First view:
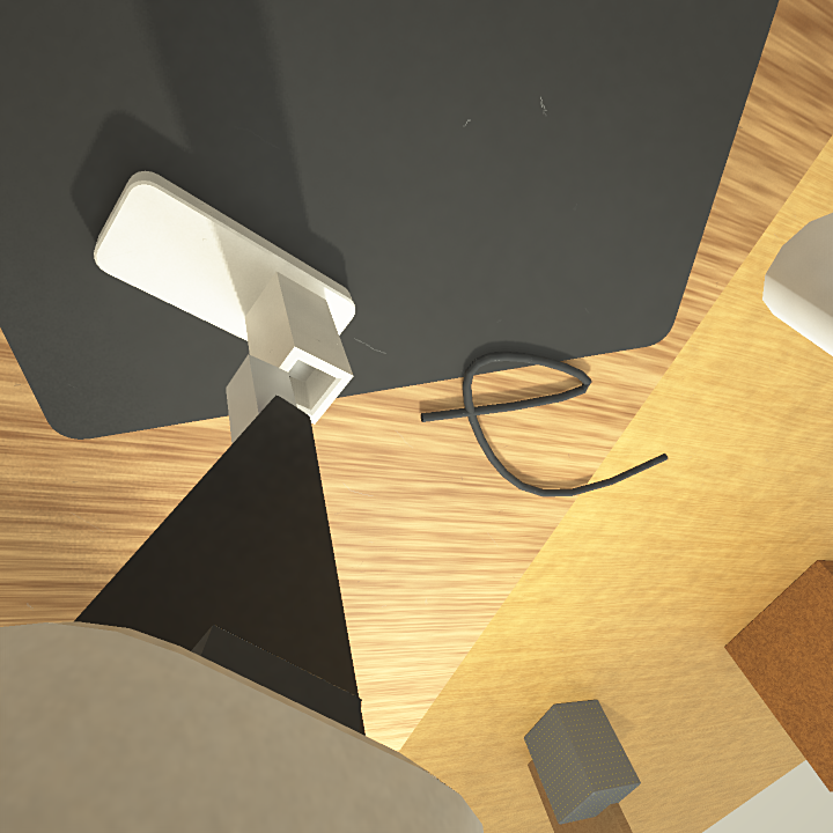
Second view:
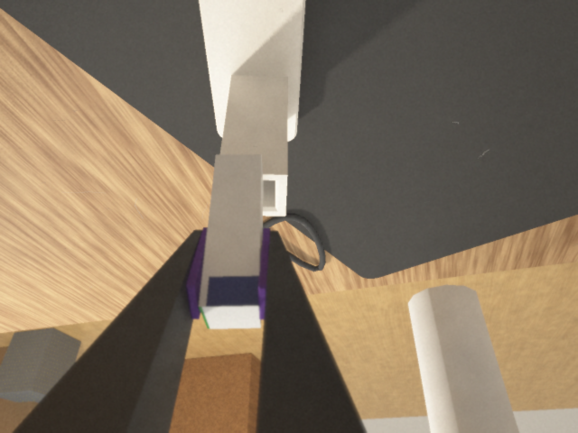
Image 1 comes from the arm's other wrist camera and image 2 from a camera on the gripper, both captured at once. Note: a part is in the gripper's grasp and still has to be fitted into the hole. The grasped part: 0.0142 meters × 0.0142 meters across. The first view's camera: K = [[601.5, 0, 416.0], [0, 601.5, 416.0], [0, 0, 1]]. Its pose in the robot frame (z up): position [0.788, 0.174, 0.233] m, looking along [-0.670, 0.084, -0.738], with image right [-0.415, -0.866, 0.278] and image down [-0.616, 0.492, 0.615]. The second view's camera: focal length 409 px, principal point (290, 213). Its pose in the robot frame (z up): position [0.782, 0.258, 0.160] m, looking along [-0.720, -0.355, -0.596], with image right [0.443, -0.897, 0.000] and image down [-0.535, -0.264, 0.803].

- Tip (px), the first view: (257, 379)
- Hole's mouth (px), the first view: (305, 387)
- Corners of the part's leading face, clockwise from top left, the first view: (248, 354), (288, 371), (265, 404), (225, 388)
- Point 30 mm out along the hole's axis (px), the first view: (319, 445)
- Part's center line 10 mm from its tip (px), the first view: (260, 397)
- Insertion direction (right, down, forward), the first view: [-0.28, -0.62, 0.74]
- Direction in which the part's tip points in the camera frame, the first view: [-0.30, -0.60, 0.75]
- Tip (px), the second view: (240, 169)
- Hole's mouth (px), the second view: (253, 196)
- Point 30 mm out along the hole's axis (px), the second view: (248, 269)
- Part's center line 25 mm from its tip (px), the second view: (236, 234)
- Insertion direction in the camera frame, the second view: [0.00, -0.80, 0.60]
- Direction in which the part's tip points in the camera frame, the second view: [-0.03, -0.80, 0.59]
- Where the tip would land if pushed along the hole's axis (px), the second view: (241, 164)
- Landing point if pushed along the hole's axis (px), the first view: (256, 375)
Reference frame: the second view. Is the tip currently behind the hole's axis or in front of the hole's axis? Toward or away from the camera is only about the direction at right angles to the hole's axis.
In front
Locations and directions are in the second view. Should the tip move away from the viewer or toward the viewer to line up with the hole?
Away
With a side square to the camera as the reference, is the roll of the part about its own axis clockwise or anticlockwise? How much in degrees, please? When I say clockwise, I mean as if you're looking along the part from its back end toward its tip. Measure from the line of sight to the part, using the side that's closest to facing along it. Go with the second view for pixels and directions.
7 degrees anticlockwise
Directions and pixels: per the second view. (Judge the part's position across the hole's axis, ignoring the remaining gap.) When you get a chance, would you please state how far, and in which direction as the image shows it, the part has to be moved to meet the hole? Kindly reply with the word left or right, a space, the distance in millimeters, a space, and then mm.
right 5.2 mm
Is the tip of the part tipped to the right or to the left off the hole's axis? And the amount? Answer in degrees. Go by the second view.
2 degrees left
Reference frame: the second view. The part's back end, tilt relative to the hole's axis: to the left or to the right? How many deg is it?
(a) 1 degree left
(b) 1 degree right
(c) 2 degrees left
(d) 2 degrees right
d
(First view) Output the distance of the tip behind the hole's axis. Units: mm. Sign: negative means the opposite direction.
-8.1
